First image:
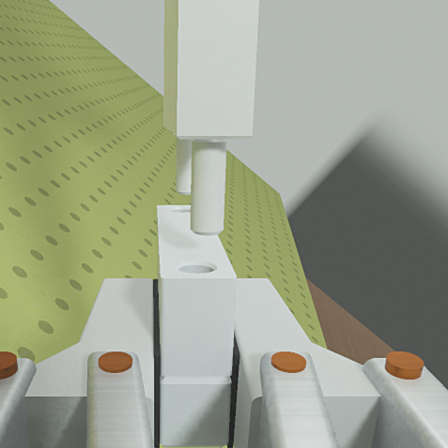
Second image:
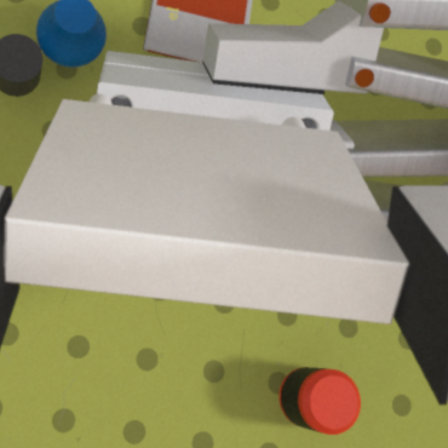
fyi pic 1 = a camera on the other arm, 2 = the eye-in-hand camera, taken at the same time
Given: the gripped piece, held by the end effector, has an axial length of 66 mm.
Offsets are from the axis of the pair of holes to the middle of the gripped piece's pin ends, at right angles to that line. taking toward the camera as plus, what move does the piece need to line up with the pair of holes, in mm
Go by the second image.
-2.7 mm
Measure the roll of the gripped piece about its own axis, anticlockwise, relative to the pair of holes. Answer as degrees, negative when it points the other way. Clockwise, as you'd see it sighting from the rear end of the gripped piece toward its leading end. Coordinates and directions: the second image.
+1
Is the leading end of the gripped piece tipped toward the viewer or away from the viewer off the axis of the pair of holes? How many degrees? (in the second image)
1 degree away
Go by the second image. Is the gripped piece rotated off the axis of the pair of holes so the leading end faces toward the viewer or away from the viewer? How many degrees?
1 degree away
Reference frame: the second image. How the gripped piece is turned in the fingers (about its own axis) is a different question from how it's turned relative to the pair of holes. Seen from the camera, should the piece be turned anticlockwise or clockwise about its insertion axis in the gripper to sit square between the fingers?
Anticlockwise
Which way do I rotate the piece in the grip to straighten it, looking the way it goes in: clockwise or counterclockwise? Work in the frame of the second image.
counterclockwise
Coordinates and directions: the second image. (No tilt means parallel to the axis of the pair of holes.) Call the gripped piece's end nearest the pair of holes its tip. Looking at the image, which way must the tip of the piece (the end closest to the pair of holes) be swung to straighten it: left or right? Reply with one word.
left
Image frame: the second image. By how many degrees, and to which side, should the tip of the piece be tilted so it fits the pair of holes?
2° to the left
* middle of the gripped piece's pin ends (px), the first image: [194, 209]
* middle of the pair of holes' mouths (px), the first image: [187, 232]
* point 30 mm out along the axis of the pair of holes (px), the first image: [191, 55]
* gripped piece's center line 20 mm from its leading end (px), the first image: [197, 96]
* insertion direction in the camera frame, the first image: [0.00, 0.95, 0.32]
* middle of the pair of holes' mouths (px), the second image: [213, 118]
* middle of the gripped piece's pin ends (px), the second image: [196, 115]
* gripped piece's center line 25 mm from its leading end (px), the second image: [198, 159]
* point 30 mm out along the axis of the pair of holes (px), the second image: [224, 173]
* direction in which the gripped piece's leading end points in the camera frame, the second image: [0.02, -0.41, 0.91]
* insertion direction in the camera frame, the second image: [-0.01, -0.42, 0.91]
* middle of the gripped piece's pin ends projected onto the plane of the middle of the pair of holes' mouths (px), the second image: [196, 110]
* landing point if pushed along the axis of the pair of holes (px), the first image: [194, 227]
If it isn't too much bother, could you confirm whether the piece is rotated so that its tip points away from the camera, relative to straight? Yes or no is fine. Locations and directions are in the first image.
No
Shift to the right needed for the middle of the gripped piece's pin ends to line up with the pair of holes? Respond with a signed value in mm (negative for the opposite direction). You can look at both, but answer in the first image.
-1.2
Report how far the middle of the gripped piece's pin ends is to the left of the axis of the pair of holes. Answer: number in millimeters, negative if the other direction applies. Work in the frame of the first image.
-1.2
